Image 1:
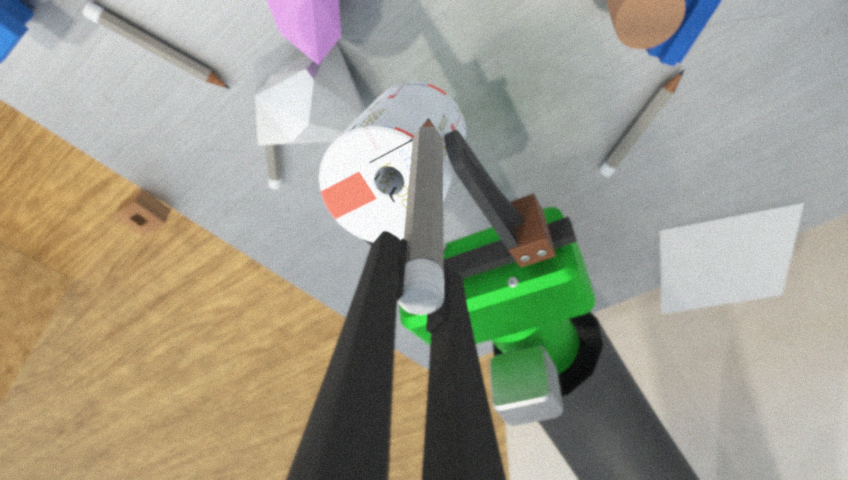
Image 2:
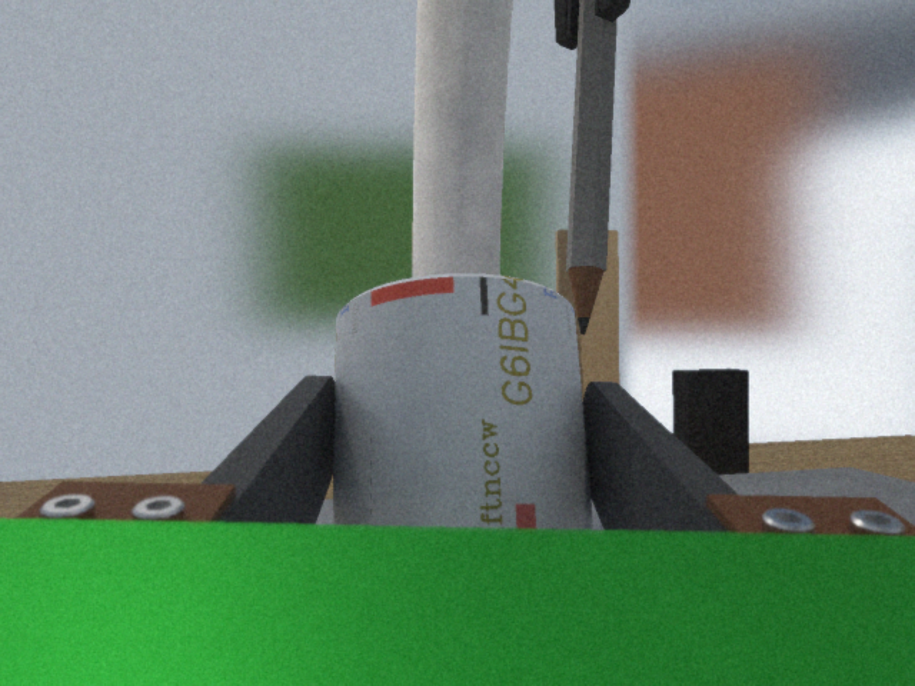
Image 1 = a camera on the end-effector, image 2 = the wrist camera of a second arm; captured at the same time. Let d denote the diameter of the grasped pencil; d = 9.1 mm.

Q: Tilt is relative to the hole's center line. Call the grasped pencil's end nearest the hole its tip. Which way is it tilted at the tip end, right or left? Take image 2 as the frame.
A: left

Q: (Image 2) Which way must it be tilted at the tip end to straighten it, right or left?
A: right

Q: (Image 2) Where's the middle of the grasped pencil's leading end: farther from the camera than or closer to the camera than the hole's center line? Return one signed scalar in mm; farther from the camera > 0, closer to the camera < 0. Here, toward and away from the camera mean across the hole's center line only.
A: 18

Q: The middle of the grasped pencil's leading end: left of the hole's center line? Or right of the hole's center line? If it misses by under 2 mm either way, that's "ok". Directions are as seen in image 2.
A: right

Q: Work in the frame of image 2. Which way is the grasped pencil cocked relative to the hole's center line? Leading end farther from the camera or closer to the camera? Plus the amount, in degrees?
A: farther, 9°
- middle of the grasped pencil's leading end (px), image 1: (428, 119)
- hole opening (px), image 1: (389, 181)
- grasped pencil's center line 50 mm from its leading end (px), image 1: (424, 201)
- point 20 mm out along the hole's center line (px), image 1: (373, 206)
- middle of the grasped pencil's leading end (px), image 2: (583, 334)
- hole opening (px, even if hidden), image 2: (479, 321)
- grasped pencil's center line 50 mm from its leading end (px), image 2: (593, 117)
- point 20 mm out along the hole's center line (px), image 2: (475, 229)
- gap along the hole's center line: 2 mm
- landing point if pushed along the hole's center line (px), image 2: (583, 342)
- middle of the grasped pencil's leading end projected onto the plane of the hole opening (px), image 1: (429, 118)

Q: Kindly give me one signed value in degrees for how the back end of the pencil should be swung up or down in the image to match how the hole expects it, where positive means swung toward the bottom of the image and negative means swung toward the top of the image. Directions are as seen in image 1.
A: -6°

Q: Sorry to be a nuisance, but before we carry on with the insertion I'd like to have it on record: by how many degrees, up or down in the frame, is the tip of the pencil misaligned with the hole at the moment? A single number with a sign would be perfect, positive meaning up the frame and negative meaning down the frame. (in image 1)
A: +6°
